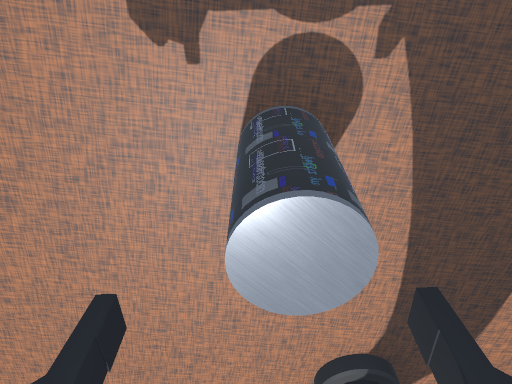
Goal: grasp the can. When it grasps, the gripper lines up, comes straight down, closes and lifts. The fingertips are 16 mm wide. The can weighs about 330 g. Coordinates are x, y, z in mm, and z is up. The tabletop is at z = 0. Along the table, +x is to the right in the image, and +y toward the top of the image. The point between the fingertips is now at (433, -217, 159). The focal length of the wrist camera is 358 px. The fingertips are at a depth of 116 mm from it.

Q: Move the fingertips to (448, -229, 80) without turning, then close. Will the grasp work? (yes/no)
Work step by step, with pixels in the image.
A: Open fingertips: (201, 211) and (378, 206)
Their height above the table: 80 mm
Way in: clear.
The fingers overlap it by 42 mm from their tips.
Width at the pads: 65 mm
Once gripped, the pads press on it head-on.
Weight: about 330 g
Center of mass: (289, 192), 1 mm horizontally from the middle of where it's gripped
The pads can hold that.
Answer: yes

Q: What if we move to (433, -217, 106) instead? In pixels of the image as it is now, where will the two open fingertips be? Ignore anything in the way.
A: (159, 220) and (367, 215)

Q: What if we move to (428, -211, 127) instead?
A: (132, 237) and (371, 231)

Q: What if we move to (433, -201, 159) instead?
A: (111, 273) and (423, 266)
